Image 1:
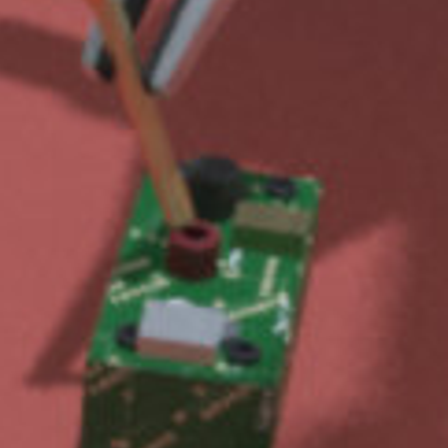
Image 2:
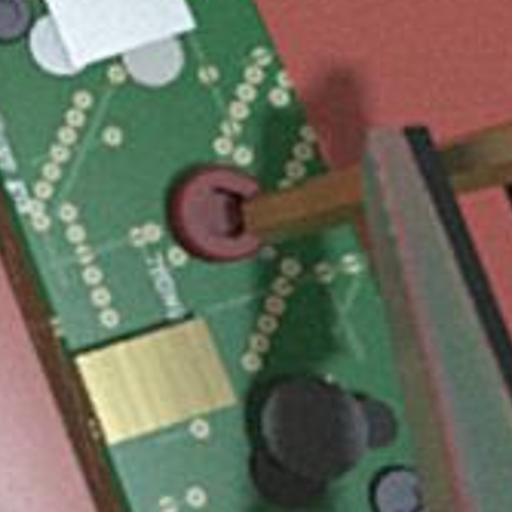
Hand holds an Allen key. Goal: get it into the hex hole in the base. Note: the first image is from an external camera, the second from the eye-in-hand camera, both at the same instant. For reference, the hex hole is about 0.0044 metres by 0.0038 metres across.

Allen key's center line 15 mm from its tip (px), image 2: (382, 186)
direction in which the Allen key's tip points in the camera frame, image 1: [0.30, 0.86, 0.42]
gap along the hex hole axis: 0.8 mm
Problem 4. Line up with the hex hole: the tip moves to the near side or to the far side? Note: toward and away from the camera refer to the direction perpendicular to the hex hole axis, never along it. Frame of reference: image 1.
near side
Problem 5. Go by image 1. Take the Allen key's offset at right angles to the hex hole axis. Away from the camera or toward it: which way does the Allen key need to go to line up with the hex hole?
toward
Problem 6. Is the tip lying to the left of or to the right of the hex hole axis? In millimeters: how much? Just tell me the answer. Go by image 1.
2.0 mm left
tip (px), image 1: (181, 221)
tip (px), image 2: (261, 219)
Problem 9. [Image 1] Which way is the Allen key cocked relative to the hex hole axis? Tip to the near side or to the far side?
near side
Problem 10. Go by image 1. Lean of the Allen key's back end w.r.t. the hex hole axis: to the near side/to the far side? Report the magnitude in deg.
2° to the far side
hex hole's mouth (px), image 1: (195, 232)
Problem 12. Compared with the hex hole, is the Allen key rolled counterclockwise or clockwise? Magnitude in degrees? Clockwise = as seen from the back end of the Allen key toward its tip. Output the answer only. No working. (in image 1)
18° clockwise
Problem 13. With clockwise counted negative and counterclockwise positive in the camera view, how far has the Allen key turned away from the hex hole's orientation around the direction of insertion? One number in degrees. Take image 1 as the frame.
-18°
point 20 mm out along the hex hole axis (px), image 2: (290, 197)
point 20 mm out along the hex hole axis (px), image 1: (207, 108)
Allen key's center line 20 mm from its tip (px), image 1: (138, 97)
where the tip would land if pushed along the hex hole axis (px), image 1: (181, 226)
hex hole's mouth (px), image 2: (226, 212)
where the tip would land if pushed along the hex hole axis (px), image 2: (259, 220)
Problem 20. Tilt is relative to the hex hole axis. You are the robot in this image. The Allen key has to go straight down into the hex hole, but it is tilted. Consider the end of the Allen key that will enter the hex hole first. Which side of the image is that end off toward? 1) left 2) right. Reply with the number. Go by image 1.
2
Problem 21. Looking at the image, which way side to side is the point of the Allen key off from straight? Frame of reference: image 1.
Right
